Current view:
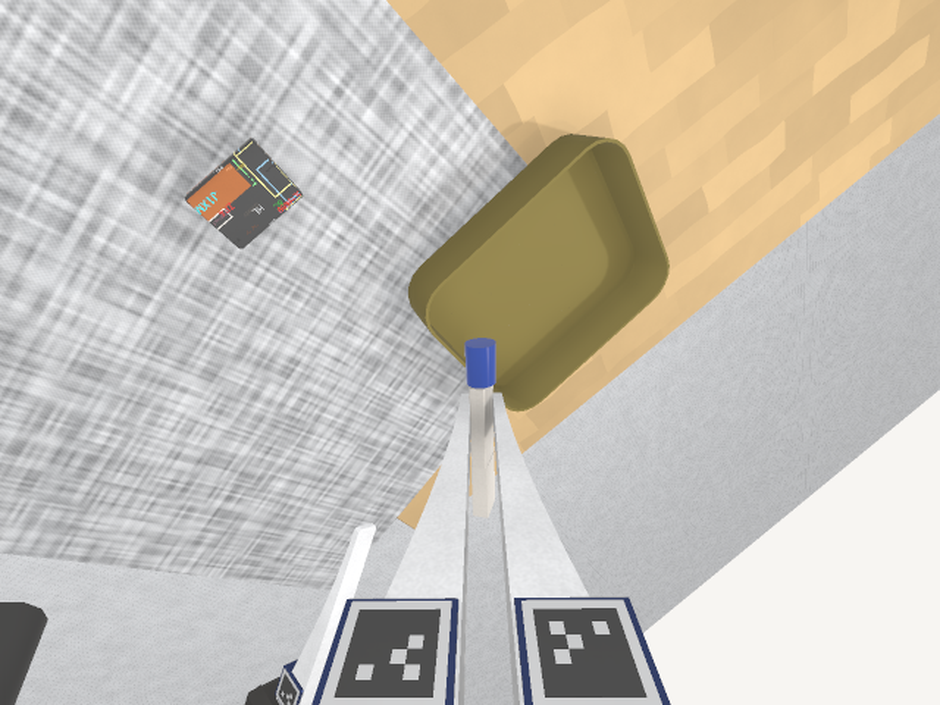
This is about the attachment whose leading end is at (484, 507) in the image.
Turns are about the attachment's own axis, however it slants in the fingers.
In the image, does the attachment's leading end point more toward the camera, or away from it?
Away

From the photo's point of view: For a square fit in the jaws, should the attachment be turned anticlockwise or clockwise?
Anticlockwise
